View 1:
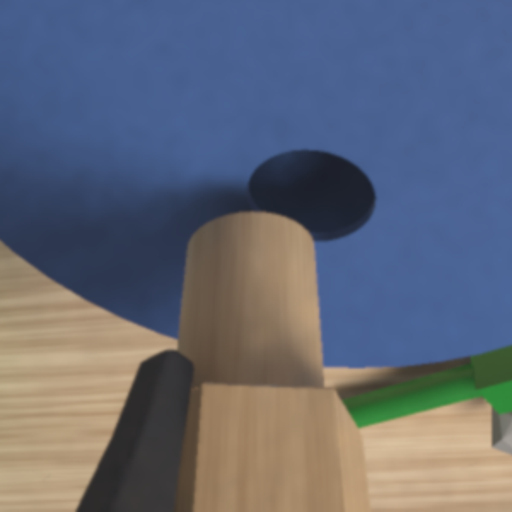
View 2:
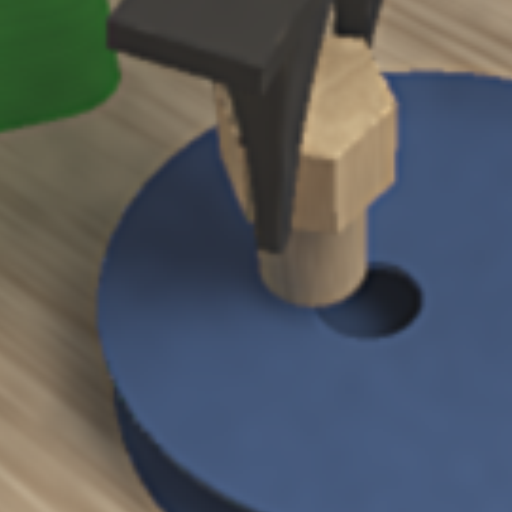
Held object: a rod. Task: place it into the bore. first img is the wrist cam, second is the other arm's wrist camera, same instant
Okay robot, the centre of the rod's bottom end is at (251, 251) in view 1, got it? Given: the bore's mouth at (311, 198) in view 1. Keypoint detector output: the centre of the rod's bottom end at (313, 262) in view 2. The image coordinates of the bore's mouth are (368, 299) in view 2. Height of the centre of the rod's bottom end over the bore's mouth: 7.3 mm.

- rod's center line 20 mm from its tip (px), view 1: (250, 352)
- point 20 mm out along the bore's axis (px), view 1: (300, 285)
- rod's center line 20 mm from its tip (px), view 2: (310, 207)
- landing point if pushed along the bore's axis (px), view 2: (314, 285)
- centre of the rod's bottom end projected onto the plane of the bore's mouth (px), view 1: (257, 222)
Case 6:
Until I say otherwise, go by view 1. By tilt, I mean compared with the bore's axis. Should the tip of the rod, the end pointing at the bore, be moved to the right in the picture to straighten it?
Yes
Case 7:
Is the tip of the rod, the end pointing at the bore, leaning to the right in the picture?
No
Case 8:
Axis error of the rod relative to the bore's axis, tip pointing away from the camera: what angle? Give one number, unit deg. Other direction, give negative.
-3
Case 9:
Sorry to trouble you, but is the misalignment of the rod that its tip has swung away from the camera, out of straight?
No
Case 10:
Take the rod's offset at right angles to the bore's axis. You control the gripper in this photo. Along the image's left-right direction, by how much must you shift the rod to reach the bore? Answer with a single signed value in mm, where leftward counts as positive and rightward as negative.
-10 mm
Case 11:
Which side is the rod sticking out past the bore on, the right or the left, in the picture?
left
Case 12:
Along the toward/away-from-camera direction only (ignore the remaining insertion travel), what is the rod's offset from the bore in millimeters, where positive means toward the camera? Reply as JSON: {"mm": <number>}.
{"mm": -9}
